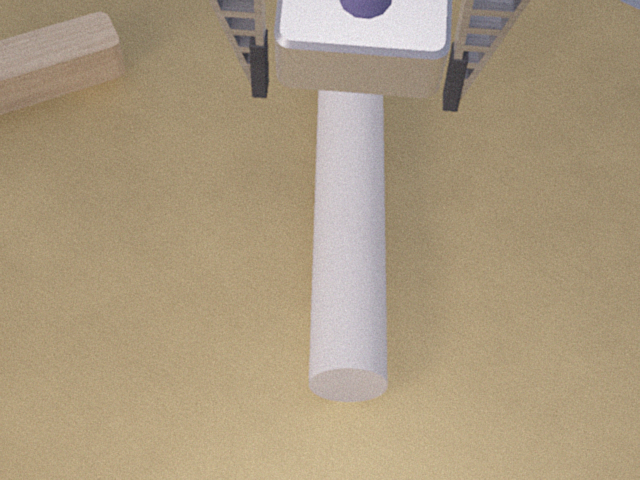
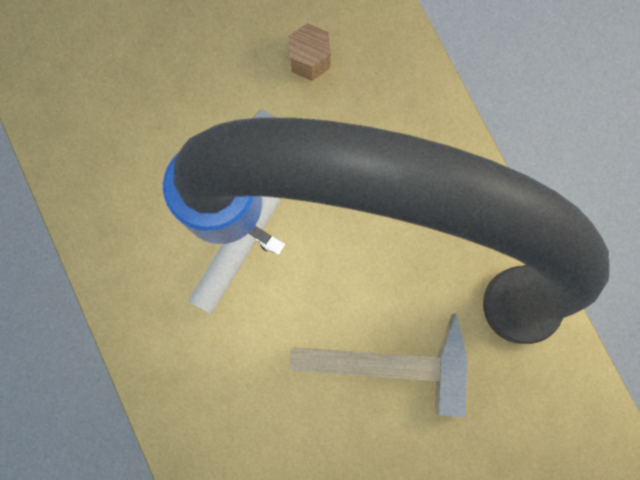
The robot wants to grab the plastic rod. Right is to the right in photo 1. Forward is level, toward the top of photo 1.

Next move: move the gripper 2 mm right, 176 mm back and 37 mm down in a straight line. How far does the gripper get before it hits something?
All the way
